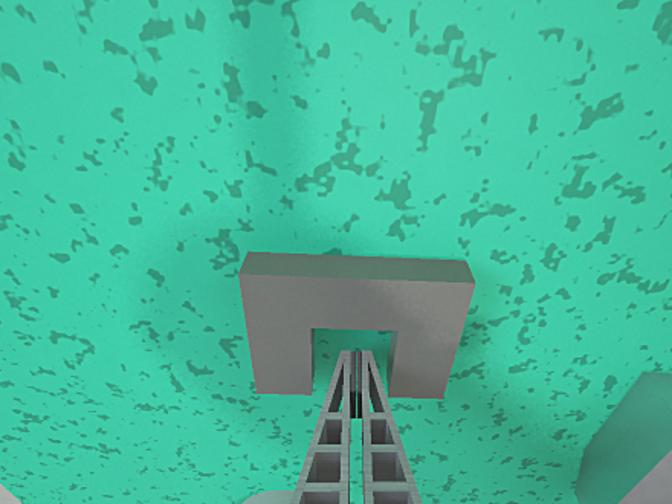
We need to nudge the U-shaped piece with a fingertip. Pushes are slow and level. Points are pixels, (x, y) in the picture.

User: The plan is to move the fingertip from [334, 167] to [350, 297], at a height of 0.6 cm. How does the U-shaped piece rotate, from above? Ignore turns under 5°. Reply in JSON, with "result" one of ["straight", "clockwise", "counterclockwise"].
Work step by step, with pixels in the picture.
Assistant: In the picture, it goes mostly down.
The center of mass is at [354, 324].
The push's line passes through the center of mass.
Pushing down, through the center of mass, slides it with almost no turn.
Answer: {"result": "straight"}
